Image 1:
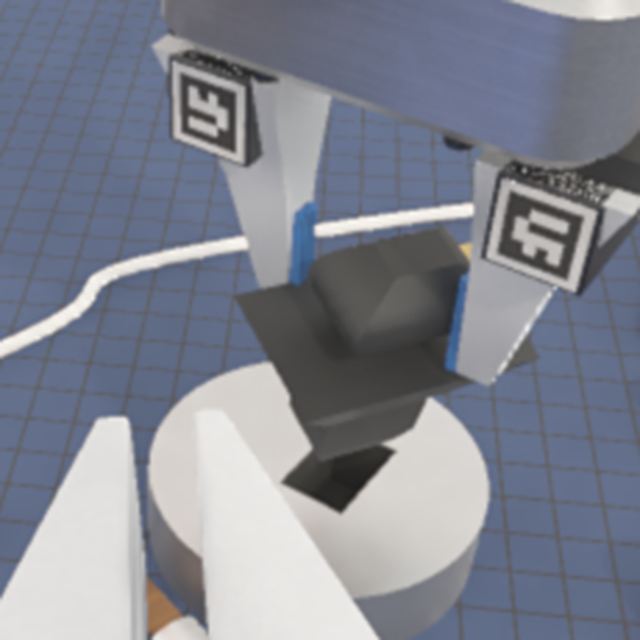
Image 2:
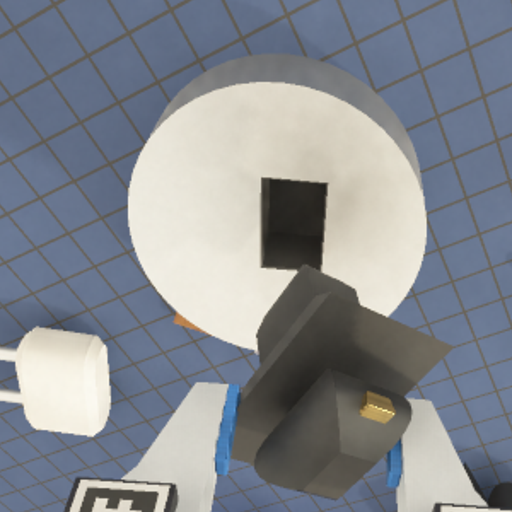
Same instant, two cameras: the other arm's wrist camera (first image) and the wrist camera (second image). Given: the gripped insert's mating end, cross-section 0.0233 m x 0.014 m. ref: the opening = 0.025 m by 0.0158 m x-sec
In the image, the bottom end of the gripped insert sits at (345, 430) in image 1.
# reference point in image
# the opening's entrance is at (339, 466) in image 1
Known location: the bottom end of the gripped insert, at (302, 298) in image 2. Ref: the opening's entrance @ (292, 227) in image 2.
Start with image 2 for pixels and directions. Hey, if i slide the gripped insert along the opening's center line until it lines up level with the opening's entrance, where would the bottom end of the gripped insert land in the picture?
(306, 256)
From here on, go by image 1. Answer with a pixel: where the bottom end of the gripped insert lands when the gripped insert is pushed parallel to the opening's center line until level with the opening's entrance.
(336, 494)
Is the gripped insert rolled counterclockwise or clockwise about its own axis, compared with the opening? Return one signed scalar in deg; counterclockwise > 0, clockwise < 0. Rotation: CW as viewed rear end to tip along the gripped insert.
-30
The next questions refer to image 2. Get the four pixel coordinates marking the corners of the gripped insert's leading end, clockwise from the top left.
(303, 263), (340, 280), (300, 330), (264, 316)
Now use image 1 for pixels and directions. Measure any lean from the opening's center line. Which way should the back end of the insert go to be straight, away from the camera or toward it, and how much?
Away from the camera, 10 degrees.
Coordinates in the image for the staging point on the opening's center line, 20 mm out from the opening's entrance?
(348, 401)
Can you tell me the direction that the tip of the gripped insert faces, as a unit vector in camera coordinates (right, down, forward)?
[-0.13, 0.57, 0.81]
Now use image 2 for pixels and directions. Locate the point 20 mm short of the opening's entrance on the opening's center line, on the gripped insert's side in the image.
(286, 269)
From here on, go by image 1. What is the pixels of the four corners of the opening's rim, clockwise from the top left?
(337, 423), (395, 450), (340, 512), (281, 482)
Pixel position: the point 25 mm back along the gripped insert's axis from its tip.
(375, 356)
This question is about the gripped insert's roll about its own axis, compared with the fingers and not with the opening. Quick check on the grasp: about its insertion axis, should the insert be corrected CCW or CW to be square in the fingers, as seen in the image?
CCW
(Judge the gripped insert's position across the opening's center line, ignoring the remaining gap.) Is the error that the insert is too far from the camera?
No
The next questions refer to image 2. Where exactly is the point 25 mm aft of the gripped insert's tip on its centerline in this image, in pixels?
(317, 370)
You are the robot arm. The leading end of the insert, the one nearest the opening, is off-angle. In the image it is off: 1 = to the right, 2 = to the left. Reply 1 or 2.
2
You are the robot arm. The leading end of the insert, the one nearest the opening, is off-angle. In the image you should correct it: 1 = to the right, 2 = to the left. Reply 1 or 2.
1
